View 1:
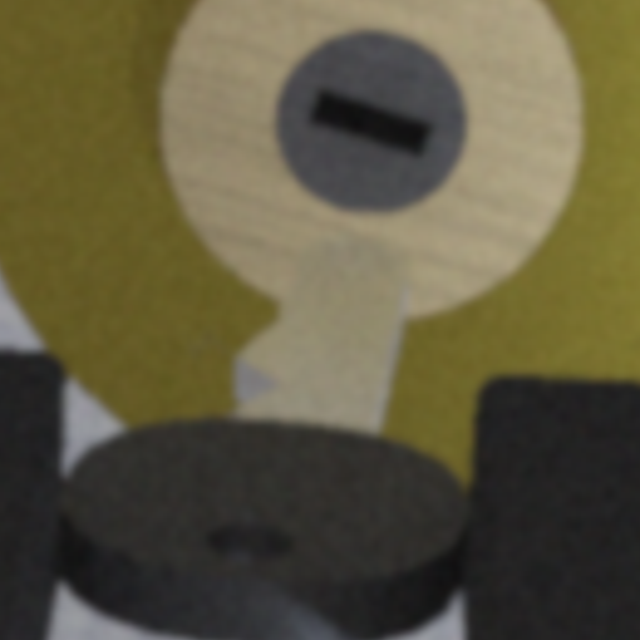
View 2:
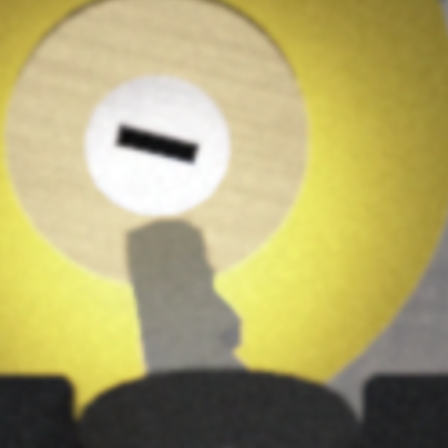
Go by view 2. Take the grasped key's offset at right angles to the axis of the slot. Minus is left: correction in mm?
-1 mm

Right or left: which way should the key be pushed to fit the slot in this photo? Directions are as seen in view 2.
It should be pushed to the left.

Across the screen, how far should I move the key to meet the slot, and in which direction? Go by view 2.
1 mm to the left

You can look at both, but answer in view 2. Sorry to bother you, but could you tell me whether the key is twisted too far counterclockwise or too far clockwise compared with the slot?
Counterclockwise

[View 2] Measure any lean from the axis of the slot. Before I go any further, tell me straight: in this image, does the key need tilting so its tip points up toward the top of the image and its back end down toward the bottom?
No

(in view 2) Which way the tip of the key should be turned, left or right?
It should be turned to the right.

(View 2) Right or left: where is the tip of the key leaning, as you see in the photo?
left

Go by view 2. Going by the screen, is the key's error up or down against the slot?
The error is down on the screen.

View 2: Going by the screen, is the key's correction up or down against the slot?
The correction is up on the screen.
